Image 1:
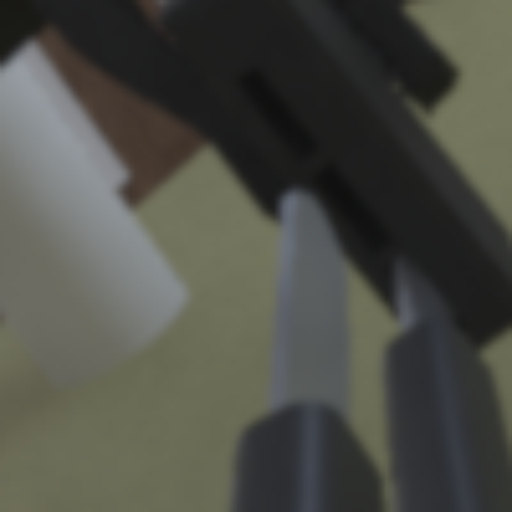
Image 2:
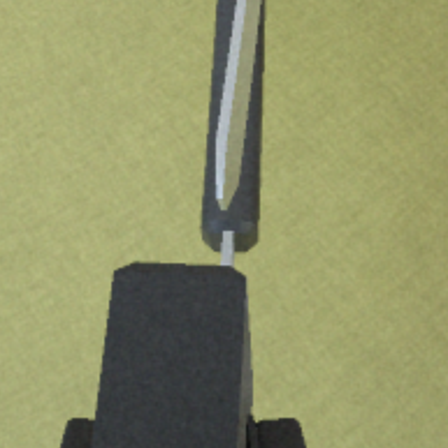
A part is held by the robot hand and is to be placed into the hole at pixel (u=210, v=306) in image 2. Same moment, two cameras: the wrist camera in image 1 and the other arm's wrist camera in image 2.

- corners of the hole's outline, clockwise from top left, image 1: (234, 81), (256, 65), (321, 148), (299, 163)
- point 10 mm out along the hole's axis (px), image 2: (215, 247)
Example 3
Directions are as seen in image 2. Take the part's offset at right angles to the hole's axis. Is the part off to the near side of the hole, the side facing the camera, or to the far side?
far
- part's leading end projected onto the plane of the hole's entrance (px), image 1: (317, 163)
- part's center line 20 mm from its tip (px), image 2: (234, 111)
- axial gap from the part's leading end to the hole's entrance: 0.0218 m
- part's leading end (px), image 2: (221, 204)
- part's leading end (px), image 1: (316, 210)
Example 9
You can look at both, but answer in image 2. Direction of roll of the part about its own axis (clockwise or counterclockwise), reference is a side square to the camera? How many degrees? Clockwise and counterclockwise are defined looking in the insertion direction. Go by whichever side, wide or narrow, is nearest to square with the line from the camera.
14° clockwise
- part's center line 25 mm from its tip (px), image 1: (314, 294)
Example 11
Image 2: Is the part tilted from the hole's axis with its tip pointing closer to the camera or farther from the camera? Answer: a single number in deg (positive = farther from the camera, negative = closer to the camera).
-4
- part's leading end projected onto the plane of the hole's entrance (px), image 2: (213, 323)
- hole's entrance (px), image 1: (278, 115)
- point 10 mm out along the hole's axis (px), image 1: (276, 133)
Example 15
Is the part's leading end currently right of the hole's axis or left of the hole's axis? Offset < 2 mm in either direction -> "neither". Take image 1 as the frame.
right
